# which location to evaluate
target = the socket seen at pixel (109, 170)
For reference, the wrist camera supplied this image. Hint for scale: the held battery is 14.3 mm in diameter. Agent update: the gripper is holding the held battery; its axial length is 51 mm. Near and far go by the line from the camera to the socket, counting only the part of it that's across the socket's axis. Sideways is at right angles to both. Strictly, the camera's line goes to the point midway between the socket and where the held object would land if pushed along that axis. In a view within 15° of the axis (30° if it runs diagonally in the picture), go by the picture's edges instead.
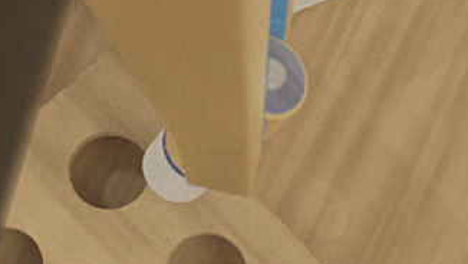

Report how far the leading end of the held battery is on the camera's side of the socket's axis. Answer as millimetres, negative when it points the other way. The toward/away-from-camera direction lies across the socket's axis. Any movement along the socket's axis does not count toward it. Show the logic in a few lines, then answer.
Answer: Bottom at (175, 169), socket at (109, 170)
Gap along the axis ≈ 6.3 mm
Pushed straight in, it lands at (178, 177)
Its miss has a component of 34.5 px towards the camera
Scale that way ≈ 4.56 px/mm
Offset = 34.5 / 4.56 = 7.6 mm
Answer: 7.6
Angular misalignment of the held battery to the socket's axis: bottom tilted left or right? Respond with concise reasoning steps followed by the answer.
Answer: Bottom at (175, 169)
50 mm back along its center line: (268, 75)
If it were straight, that would be at (146, 78)
The difference has a component of 115.2 px right
At about 6.36 px/mm, that's 115.2 / 6.36 = 18.1 mm
Its tail end leans asin(18.1 / 50) = 21° that way, so its bottom points left
Answer: Left
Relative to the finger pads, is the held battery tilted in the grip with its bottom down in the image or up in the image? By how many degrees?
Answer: Down, 1°
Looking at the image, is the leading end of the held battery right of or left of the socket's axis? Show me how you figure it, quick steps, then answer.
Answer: Bottom at (175, 169), socket at (109, 170)
Gap along the axis ≈ 6.3 mm
Pushed straight in, it lands at (178, 177)
Its miss has a component of 60.0 px right
Scale that way ≈ 4.67 px/mm
Offset = 60.0 / 4.67 = 12.8 mm
Answer: Right
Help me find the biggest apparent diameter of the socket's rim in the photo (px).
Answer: 81 px
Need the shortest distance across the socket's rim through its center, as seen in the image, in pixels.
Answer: 78 px
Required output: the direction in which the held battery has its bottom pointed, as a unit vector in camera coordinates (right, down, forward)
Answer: [-0.45, 0.15, 0.88]
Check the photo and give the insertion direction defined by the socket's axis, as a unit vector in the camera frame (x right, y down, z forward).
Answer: [-0.08, 0.10, 0.99]
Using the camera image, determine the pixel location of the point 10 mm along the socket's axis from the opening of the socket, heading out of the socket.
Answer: (100, 156)
